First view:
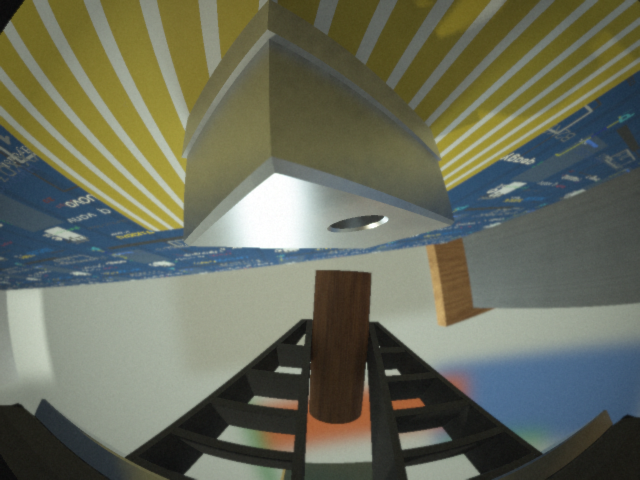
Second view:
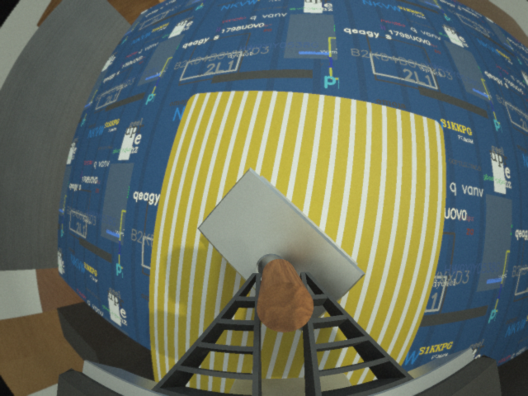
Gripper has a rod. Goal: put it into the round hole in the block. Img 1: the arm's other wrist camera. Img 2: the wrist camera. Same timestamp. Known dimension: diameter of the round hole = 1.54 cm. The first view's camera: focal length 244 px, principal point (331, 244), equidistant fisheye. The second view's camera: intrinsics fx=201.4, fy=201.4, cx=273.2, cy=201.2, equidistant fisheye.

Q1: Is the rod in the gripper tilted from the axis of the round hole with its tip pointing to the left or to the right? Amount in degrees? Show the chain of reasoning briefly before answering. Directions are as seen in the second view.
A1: Tip at (278, 274)
30 mm back along its center line: (282, 295)
If it were straight, that would be at (264, 296)
The difference has a component of 18.5 px to the right
At about 3.09 px/mm, that's 18.5 / 3.09 = 6.0 mm
Its rear end leans asin(6.0 / 30) = 12° that way, so its tip points to the left
Final answer: 12 degrees left

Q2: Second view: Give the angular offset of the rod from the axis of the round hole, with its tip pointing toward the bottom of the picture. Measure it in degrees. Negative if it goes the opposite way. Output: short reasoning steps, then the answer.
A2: Tip at (278, 274)
30 mm back along its center line: (282, 295)
If it were straight, that would be at (264, 296)
The difference has a component of 1.2 px toward the top of the picture
At about 2.84 px/mm, that's 1.2 / 2.84 = 0.4 mm
Its rear end leans asin(0.4 / 30) = 1° that way, so its tip points toward the bottom of the picture
Final answer: +1
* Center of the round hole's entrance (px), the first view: (357, 224)
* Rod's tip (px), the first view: (343, 271)
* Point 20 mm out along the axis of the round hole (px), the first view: (369, 296)
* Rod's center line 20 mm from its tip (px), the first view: (339, 344)
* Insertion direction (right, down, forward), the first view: [-0.15, -0.98, 0.16]
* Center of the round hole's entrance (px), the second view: (271, 269)
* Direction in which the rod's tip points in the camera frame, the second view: [-0.02, 0.13, 0.99]
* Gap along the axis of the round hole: 12.3 mm
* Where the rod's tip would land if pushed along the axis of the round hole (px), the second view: (282, 269)
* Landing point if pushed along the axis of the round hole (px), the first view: (336, 227)

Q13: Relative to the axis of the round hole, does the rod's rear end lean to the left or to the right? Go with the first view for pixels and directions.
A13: Left

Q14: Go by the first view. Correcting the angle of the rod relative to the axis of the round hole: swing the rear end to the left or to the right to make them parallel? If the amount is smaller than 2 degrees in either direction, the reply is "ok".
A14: Right
